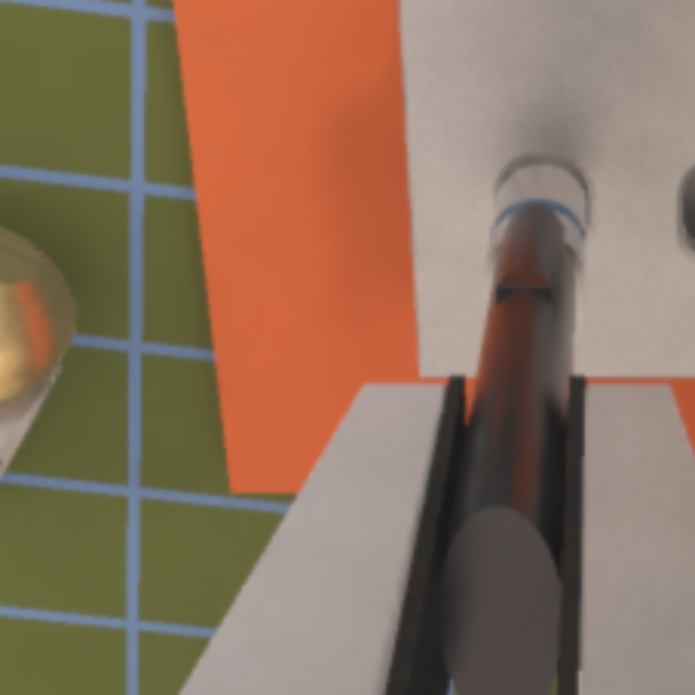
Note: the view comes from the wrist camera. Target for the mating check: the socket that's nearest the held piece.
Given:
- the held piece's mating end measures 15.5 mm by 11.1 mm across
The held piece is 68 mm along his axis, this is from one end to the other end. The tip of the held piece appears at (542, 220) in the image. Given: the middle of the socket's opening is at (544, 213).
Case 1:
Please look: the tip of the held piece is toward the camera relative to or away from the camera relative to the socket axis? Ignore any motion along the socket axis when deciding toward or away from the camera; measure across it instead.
Toward
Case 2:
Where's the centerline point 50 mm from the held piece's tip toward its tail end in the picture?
(516, 470)
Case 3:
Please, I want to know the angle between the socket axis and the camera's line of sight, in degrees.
25.1 degrees
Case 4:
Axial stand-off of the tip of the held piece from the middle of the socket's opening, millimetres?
10 mm
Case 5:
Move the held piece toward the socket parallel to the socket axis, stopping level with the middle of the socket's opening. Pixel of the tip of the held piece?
(545, 186)
